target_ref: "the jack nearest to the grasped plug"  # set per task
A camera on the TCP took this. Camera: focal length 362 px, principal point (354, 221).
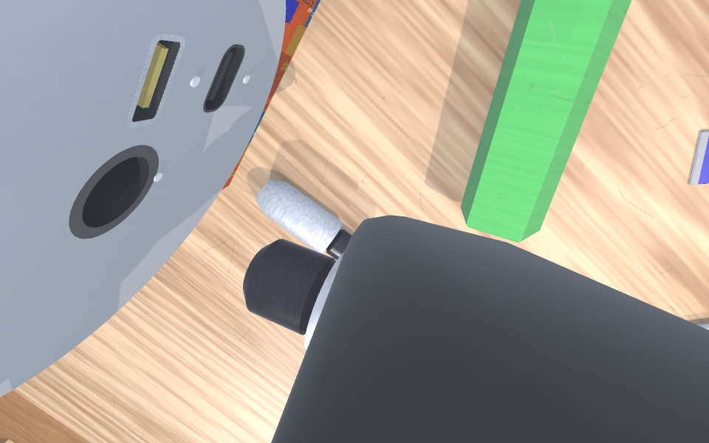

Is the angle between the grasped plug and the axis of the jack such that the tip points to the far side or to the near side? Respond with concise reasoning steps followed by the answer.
If it were straight, the grasped plug would be seen about 87° from end-on
It's seen about 66° from end-on
Its tail end leans 87 - 66 = 21° to the near side, so its tip points to the far side
=> Far side

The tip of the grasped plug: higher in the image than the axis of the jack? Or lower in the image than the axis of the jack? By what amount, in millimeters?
Higher, 1.2 mm

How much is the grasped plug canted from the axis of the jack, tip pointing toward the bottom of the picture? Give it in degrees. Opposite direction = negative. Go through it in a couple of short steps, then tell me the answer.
Tip at (259, 271)
10 mm back along its center line: (309, 291)
If it were straight, that would be at (306, 300)
The difference has a component of 8.3 px toward the top of the picture
At about 5.82 px/mm, that's 8.3 / 5.82 = 1.4 mm
Its tail end leans asin(1.4 / 10) = 8° that way, so its tip points toward the bottom of the picture
=> 8

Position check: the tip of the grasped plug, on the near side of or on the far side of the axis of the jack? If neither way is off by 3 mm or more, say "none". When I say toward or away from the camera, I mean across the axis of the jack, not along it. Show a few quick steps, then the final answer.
Tip at (259, 271), jack at (118, 192)
Gap along the axis ≈ 26.7 mm
Pushed straight in, it lands at (126, 188)
Its miss has a component of 4.1 px to the far side
Scale that way ≈ 2.83 px/mm
Offset = 4.1 / 2.83 = 1.4 mm
=> none

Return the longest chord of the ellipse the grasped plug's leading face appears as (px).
55 px

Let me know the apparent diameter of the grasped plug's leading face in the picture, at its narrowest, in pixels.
22 px

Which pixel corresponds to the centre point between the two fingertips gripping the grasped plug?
(364, 299)

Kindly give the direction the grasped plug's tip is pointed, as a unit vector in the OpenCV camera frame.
[-0.92, -0.33, 0.22]
